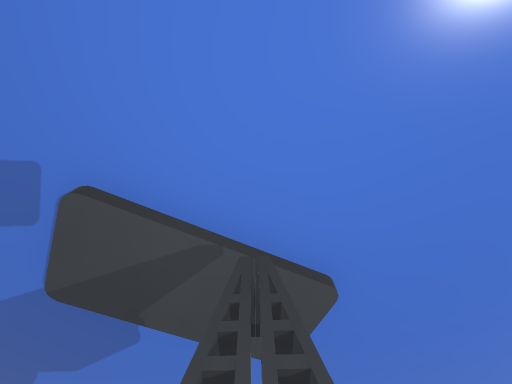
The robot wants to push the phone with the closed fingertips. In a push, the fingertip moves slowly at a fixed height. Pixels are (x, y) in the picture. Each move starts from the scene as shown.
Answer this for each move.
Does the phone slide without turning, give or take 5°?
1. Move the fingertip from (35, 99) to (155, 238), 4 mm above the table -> No
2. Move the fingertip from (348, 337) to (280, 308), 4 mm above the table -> Yes
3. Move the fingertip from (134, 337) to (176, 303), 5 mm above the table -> Yes
